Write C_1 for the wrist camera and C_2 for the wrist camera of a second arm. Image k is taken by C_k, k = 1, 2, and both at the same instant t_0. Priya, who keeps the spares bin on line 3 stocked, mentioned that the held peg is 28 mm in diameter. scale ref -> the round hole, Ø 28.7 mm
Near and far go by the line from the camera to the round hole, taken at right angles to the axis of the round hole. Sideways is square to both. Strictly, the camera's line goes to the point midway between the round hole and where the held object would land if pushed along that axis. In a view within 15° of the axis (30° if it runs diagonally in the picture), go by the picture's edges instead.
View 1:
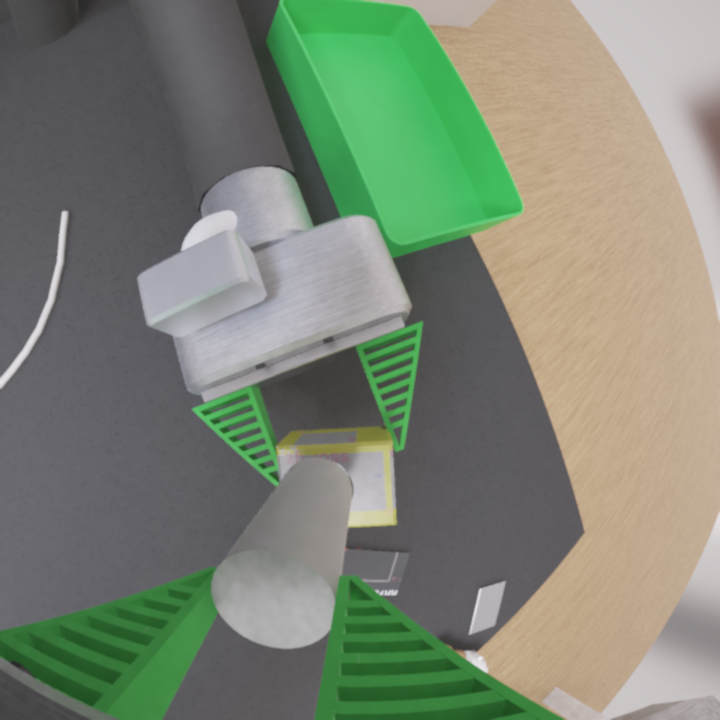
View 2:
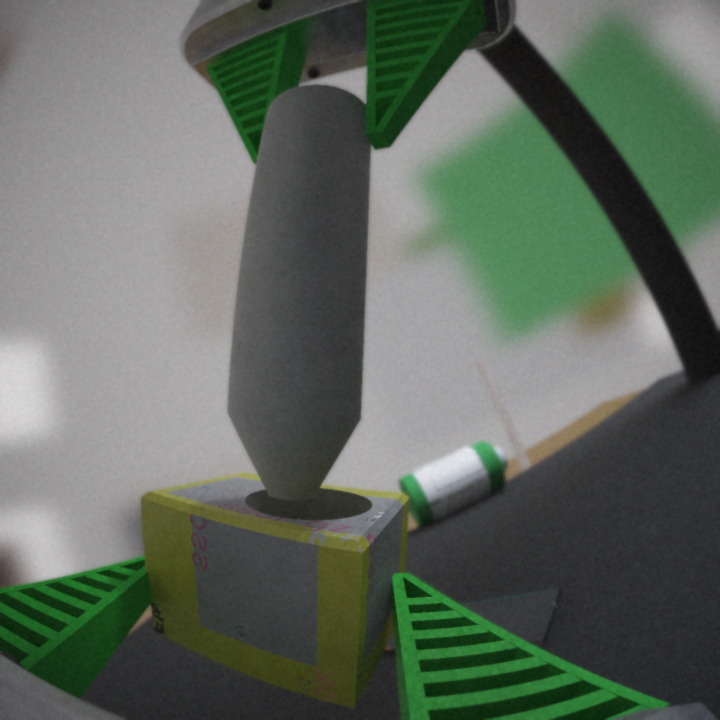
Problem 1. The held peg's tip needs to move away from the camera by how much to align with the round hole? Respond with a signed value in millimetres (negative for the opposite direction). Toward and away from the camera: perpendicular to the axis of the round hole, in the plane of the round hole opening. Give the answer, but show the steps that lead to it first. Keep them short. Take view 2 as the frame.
View 2: tip at (291,494), round hole at (308,501)
View 1: tip at (322,478), round hole at (321,489)
Let g be the gap along the axis, d the offset away from view 2's camera, and s the offset to the right in view 2
s ≈ -3.7 mm
In view 2 it looks 1.3 mm out along the axis: 0.97 g + 0.26 d + 0.01 s = 1.3
In view 1 it looks -1.5 mm across the axis (right is positive): 0.76 d - 0.64 s = -1.5
Solving: g = 2.7 mm, d = -5.1 mm
Answer: 5.1
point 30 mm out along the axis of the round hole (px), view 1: (311,515)
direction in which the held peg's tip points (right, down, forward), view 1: [0.03, -0.01, 1.00]
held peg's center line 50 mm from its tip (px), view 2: (303,262)
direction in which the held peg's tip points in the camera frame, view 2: [-0.04, 0.99, -0.12]
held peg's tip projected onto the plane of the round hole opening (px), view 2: (291,506)
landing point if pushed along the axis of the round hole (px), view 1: (322,476)
